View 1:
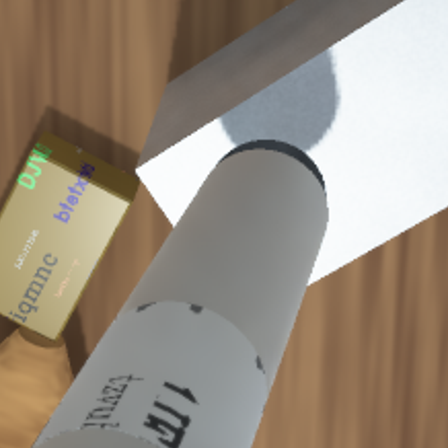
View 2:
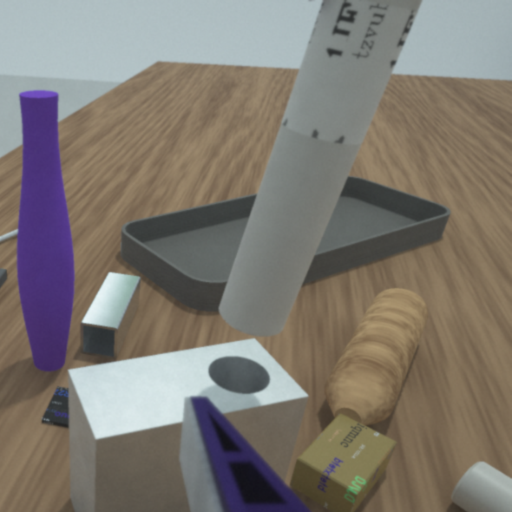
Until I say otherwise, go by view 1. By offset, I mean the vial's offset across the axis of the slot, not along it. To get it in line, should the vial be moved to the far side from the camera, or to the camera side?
To the far side from the camera, 6.2 mm.
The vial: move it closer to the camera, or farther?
Farther
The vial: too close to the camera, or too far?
Too close
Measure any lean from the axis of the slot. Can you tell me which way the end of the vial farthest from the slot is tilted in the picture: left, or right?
Left
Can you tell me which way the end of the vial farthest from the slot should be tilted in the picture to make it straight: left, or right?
Right
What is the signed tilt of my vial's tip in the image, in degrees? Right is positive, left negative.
9°
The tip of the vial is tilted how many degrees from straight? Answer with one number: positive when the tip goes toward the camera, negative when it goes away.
+2°
